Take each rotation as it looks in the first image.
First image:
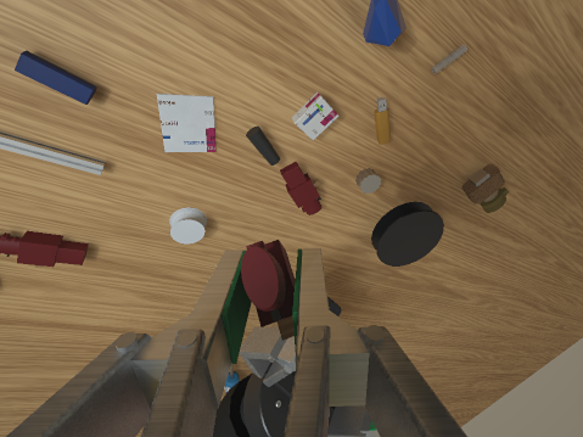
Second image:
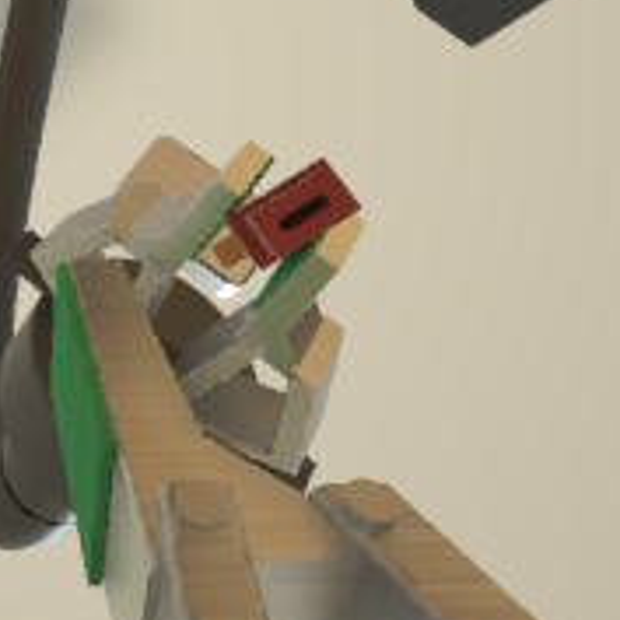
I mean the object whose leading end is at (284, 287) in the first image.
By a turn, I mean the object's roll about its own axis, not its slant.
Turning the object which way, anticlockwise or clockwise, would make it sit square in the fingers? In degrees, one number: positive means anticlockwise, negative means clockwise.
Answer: -18
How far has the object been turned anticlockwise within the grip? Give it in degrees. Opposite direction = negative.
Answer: 18
